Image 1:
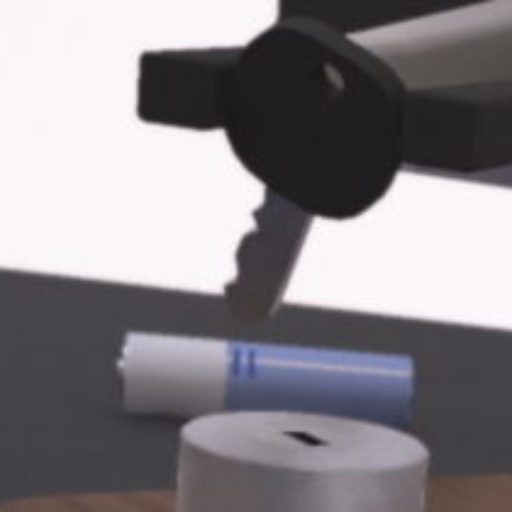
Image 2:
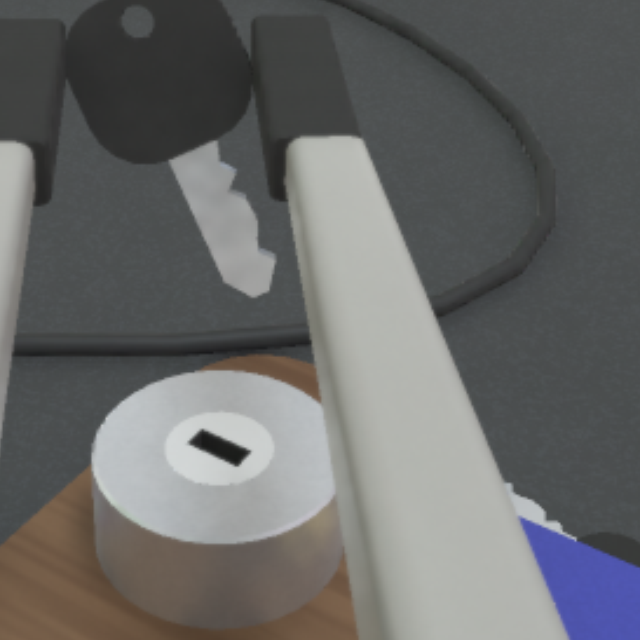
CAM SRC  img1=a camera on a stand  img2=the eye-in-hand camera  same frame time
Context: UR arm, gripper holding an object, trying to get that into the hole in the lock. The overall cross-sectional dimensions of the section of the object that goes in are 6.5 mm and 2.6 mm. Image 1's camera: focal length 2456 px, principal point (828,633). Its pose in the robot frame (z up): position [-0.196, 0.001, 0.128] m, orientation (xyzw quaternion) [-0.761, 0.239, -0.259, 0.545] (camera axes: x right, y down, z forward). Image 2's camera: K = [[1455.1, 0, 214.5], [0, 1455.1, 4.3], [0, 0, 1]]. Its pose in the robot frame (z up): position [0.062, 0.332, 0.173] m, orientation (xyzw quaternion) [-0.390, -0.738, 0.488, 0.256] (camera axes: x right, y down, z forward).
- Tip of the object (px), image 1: (243,315)
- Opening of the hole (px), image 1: (306,438)
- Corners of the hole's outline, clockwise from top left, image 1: (280,432), (303,431), (332,445), (309,446)
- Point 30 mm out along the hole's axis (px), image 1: (325,189)
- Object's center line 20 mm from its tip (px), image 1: (294,180)
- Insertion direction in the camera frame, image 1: [-0.13, 0.95, 0.27]
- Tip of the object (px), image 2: (261,291)
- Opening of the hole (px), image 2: (219,447)
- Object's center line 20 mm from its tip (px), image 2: (189,135)
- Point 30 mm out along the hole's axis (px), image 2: (218,221)
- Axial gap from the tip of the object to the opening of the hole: 1.53 cm
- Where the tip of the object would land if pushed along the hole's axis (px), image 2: (259,398)
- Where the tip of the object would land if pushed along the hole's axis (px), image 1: (234,443)
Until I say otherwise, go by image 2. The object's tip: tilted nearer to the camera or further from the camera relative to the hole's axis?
Nearer
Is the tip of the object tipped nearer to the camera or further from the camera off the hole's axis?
Nearer
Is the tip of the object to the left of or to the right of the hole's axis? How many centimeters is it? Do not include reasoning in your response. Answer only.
0.47 cm right
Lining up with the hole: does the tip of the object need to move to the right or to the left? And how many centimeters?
0.47 cm left
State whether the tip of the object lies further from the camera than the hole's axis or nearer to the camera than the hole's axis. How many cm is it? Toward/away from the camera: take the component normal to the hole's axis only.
0.88 cm further
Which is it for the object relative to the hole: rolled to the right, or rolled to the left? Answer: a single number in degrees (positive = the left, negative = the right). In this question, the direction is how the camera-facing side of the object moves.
-37
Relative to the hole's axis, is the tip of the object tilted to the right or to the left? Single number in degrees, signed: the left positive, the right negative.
-25
